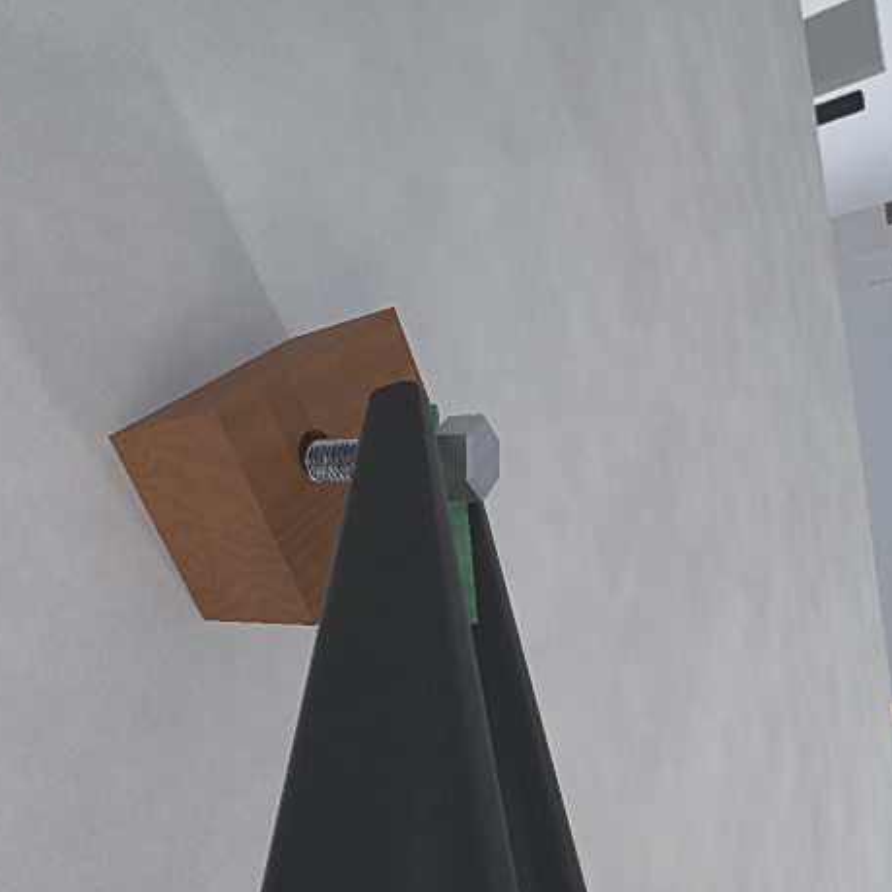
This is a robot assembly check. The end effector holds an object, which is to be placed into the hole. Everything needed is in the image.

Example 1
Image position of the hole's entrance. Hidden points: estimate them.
(316, 454)
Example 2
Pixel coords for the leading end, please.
(316, 461)
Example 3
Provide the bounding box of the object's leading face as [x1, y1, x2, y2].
[304, 440, 328, 481]
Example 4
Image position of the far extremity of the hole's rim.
(334, 451)
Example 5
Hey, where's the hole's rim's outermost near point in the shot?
(298, 457)
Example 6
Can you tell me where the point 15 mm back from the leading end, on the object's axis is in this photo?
(410, 459)
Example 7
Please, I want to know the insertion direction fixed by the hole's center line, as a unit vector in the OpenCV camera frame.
[-0.76, 0.11, 0.64]
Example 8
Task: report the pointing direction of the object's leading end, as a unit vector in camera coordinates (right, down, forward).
[-0.85, 0.01, 0.52]
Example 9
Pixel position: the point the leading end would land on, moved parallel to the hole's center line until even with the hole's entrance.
(313, 461)
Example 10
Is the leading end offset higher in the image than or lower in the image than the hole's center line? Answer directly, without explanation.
lower
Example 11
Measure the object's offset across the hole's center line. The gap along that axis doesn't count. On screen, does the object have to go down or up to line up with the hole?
Up
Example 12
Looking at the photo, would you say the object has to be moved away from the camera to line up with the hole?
Yes
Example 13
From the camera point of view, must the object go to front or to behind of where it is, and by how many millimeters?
To behind, 0.9 mm
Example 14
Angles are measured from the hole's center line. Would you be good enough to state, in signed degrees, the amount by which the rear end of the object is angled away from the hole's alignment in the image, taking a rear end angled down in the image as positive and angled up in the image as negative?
+6.2°
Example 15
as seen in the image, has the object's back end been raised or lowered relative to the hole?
it's been lowered.
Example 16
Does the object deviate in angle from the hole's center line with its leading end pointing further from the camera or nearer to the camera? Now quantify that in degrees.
8.2 degrees nearer
